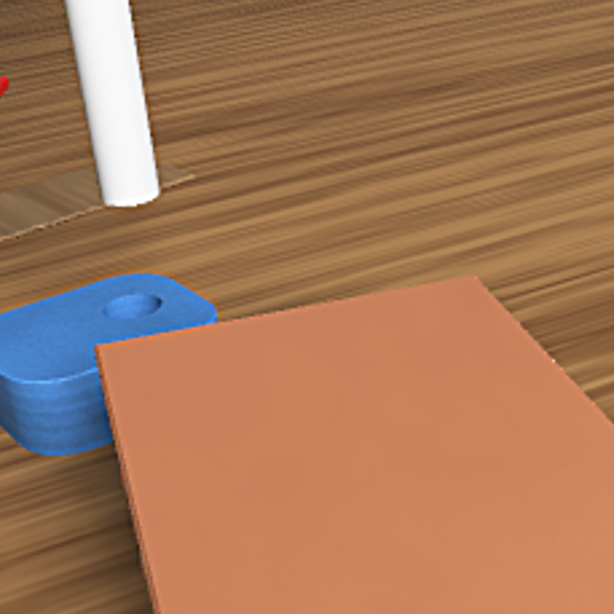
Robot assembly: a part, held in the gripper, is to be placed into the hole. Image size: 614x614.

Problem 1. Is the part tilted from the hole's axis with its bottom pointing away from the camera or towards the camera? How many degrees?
0°

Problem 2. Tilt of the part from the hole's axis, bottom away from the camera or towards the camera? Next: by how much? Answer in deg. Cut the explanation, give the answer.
0°

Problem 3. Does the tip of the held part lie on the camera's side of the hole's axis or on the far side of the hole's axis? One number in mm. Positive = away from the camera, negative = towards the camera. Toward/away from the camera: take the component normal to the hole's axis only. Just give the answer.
-2.3

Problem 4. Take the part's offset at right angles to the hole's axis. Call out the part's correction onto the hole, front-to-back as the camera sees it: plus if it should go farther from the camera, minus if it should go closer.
+2.3 mm

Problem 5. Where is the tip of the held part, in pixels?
[130, 195]

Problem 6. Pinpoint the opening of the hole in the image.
[132, 306]

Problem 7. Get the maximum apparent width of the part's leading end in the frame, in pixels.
59

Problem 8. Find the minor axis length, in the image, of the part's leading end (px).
19

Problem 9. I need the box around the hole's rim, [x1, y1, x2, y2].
[102, 293, 161, 319]

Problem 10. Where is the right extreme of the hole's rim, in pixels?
[161, 301]

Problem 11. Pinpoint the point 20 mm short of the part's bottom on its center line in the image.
[110, 78]

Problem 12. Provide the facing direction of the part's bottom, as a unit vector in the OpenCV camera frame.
[0.07, 0.83, 0.55]

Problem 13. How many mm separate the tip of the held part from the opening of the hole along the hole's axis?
21.7 mm

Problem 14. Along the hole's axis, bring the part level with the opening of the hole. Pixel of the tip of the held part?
[151, 308]

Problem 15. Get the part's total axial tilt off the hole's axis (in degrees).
0
